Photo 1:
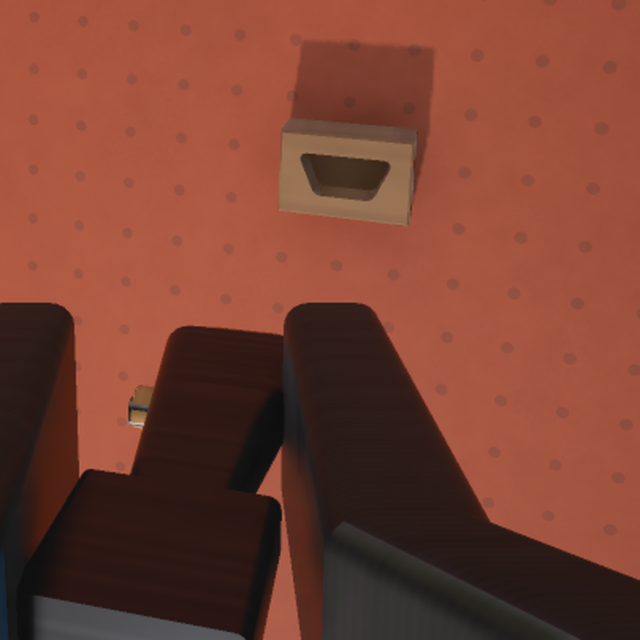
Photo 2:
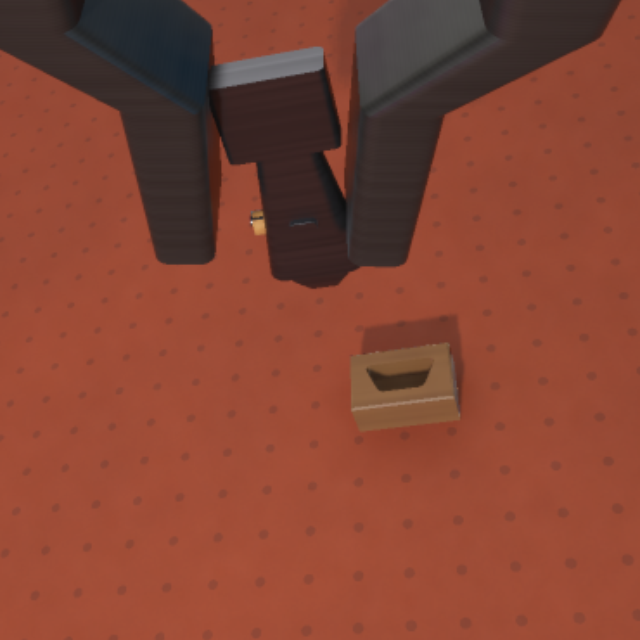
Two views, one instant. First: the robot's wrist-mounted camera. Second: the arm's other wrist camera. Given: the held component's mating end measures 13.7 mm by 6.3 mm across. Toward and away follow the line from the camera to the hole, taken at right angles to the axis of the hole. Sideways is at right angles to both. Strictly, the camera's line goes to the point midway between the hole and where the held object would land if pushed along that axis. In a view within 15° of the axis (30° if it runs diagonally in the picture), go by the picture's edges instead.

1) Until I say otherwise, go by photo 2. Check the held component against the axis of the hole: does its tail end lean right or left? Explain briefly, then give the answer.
Tip at [324, 279]
30 mm back along its center line: [285, 147]
If it were straight, that would be at [275, 152]
The difference has a component of 11.6 px right
At about 6.75 px/mm, that's 11.6 / 6.75 = 1.7 mm
Its tail end leans asin(1.7 / 30) = 3° that way, so its tip points left
Final answer: Right

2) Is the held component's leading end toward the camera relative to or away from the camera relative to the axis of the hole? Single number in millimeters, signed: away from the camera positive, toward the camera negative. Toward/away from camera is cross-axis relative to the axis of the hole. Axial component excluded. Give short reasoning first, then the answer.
Photo 2: tip at [324, 279], hole at [400, 375]
Photo 1: tip at [246, 343], hole at [343, 177]
Let g be the gap along the axis, d the offset away from photo 2's camera, and s the offset to the right in photo 2
s ≈ -7.5 mm
In photo 2 it looks 19.3 mm out along the axis: 0.58 g + 0.82 d + 0.03 s = 19.3
In photo 1 it looks 22.3 mm out along the axis: 0.31 g - 0.8 d - 0.52 s = 22.3
Solving: g = 42.8 mm, d = -6.4 mm
Final answer: -6.4

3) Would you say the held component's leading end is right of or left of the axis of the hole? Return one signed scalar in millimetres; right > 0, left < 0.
-7.5

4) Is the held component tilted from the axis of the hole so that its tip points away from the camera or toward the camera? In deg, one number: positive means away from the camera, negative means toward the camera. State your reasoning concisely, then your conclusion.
Tip at [324, 279]
30 mm back along its center line: [285, 147]
If it were straight, that would be at [275, 152]
The difference has a component of 1.8 px away from the camera
At about 4.3 px/mm, that's 1.8 / 4.3 = 0.4 mm
Its tail end leans asin(0.4 / 30) = 1° that way, so its tip points toward the camera
Final answer: -1

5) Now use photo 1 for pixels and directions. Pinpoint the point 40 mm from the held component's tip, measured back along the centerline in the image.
[143, 601]

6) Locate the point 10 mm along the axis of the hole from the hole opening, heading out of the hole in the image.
[335, 197]

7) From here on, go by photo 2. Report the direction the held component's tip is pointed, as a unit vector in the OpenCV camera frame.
[0.21, 0.67, 0.71]

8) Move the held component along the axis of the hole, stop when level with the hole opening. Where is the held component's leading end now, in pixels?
[374, 411]

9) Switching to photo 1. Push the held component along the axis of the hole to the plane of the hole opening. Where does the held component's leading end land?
[306, 220]
